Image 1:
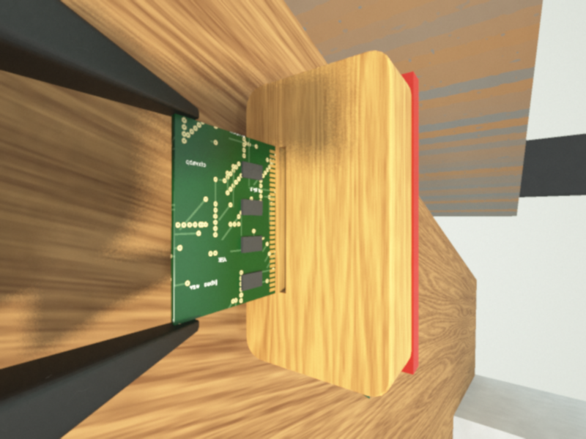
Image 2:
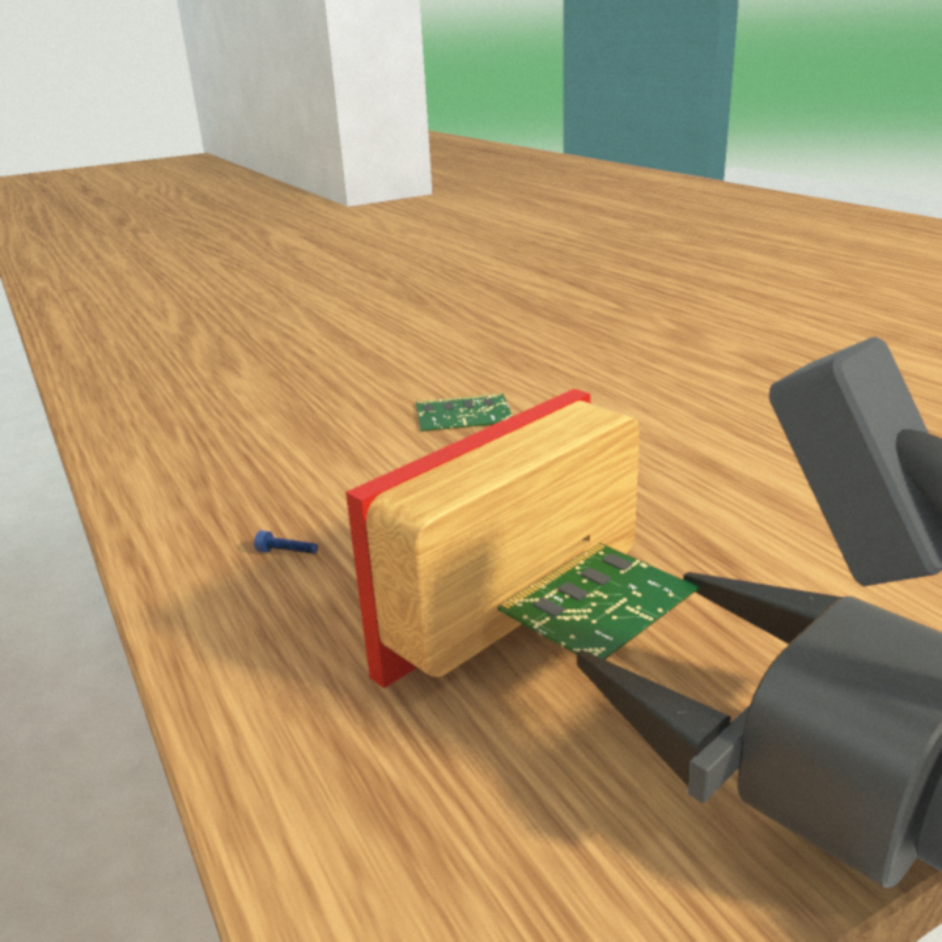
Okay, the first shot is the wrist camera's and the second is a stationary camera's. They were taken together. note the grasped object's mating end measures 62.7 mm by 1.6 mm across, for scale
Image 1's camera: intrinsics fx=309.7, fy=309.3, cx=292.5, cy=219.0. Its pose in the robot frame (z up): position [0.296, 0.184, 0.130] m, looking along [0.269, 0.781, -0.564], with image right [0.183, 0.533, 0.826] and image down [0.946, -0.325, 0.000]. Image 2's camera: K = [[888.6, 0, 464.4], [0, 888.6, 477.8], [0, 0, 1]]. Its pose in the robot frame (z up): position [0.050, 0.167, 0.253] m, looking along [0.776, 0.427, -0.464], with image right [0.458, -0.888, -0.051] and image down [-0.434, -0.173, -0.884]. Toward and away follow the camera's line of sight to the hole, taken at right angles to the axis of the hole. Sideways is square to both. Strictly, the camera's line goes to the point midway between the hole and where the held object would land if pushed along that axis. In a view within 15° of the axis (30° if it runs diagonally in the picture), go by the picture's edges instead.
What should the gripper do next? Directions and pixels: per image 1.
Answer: It's lined up and straight, so push it straight in.
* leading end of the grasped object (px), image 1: (274, 219)
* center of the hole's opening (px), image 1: (282, 219)
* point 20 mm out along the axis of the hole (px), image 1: (252, 219)
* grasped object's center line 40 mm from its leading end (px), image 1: (197, 219)
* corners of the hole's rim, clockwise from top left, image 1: (279, 147), (286, 146), (286, 293), (279, 292)
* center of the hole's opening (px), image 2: (539, 568)
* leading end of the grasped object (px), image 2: (551, 574)
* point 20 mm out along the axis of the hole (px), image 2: (577, 587)
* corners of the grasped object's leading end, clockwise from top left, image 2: (498, 605), (598, 543), (598, 546), (499, 608)
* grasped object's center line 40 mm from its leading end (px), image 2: (630, 614)
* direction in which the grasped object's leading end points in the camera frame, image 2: [-0.69, -0.30, 0.66]
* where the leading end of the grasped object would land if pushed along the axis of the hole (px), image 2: (539, 568)
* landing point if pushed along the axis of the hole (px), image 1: (282, 219)
